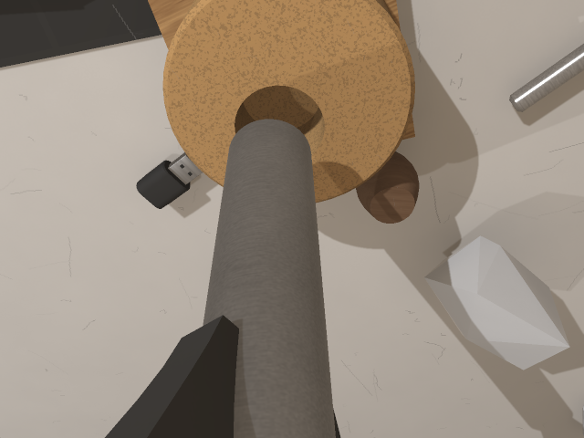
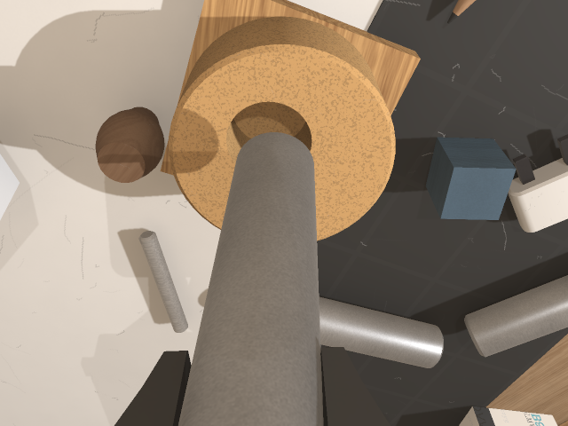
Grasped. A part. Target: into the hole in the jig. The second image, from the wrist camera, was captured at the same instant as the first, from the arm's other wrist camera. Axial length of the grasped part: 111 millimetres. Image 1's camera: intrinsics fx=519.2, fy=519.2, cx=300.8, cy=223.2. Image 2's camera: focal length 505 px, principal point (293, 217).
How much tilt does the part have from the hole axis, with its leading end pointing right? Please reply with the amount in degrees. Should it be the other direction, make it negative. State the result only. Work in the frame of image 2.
2

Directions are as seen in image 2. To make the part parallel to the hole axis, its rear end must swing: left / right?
right

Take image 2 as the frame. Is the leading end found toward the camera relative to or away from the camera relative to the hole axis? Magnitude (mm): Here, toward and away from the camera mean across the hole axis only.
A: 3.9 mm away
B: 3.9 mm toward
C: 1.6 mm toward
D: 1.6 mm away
C

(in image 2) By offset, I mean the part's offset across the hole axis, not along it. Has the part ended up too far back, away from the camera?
No

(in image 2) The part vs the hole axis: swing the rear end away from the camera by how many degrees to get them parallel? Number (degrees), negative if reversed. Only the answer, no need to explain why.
0

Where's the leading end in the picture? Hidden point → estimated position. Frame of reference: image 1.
(270, 153)

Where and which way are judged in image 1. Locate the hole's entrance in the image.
(279, 128)

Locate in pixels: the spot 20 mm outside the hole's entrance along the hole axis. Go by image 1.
(278, 155)

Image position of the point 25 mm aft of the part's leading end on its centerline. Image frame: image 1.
(268, 197)

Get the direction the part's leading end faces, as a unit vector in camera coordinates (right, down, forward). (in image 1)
[-0.03, -0.63, 0.77]

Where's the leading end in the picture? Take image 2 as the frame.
(275, 165)

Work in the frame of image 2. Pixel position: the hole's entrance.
(269, 142)

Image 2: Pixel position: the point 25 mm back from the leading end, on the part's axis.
(271, 205)

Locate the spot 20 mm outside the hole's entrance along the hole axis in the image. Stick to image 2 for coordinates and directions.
(268, 168)

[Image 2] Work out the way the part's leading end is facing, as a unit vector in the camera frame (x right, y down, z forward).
[0.02, -0.58, 0.81]

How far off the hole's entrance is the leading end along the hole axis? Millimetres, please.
20.2 mm

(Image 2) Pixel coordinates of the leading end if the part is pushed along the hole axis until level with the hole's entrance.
(275, 138)

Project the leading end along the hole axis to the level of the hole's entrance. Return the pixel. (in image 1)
(272, 125)

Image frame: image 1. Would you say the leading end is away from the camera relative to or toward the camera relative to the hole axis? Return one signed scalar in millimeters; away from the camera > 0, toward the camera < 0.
-1.0
